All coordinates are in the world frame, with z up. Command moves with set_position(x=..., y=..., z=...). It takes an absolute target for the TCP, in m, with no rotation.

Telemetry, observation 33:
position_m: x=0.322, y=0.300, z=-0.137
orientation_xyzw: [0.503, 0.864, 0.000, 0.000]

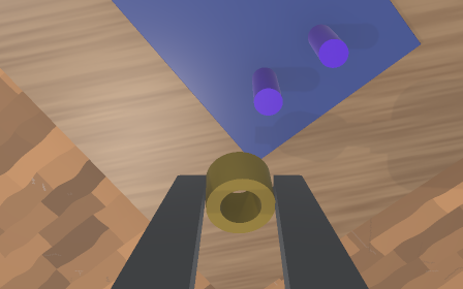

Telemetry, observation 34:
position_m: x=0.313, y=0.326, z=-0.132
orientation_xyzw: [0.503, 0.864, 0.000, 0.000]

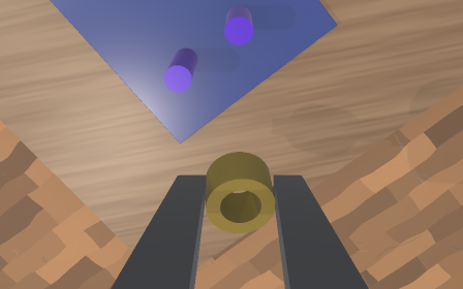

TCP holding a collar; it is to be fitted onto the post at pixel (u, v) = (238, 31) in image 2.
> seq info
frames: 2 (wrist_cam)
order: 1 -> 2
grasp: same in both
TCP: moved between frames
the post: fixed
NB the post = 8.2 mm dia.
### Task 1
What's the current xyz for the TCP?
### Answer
x=0.313, y=0.326, z=-0.132
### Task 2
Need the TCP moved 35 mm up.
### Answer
set_position(x=0.313, y=0.326, z=-0.097)
